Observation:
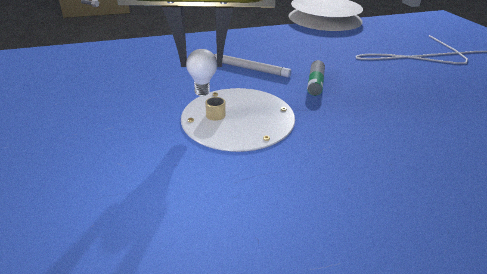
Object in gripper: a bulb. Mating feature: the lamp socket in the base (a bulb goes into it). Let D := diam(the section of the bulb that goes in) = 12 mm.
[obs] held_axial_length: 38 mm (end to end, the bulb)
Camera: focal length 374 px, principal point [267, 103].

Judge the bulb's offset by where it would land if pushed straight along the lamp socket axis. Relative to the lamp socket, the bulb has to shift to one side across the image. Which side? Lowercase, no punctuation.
right

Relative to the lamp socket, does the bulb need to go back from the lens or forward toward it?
Forward toward the lens, 3.3 mm.

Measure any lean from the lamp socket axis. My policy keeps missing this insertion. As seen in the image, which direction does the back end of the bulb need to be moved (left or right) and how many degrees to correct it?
Left, 2 degrees

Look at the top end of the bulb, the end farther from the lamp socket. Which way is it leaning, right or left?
Right

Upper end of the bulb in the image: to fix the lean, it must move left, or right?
left

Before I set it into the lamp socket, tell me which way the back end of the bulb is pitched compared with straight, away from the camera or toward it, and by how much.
Toward the camera by 8°
